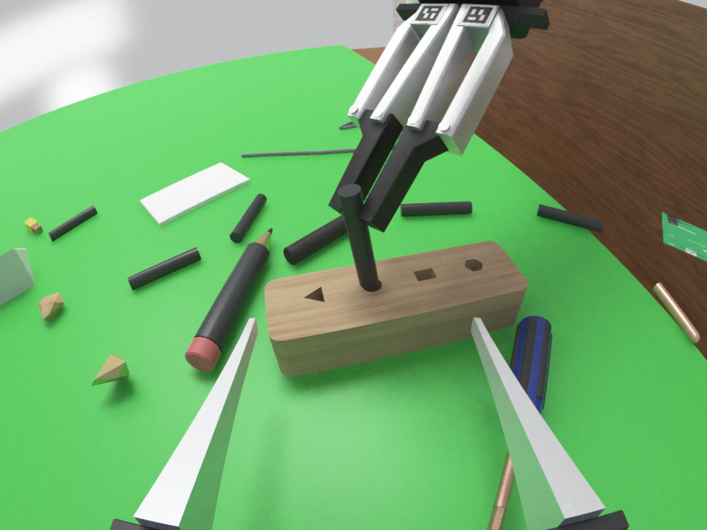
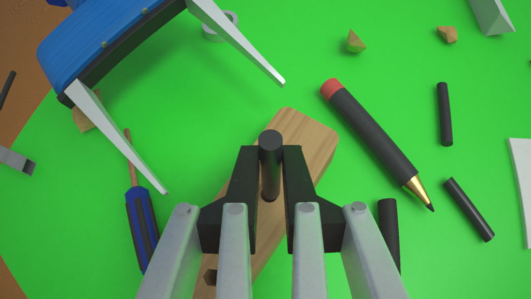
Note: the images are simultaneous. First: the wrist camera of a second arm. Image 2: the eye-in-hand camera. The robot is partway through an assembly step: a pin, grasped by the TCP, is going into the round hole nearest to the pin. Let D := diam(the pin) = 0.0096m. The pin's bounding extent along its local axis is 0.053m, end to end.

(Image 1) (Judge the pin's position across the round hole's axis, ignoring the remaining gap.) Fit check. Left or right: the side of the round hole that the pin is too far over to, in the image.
Left
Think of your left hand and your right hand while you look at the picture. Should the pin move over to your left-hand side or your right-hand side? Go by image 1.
It should move over to the right-hand side.
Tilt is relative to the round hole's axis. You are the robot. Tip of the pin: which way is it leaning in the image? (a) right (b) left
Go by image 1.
a
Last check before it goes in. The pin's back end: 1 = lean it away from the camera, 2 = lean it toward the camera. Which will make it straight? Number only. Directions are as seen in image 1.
1
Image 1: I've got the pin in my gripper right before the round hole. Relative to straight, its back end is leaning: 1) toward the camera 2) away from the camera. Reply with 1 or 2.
1
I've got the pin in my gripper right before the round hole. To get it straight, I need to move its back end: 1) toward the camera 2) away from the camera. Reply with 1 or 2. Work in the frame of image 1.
2
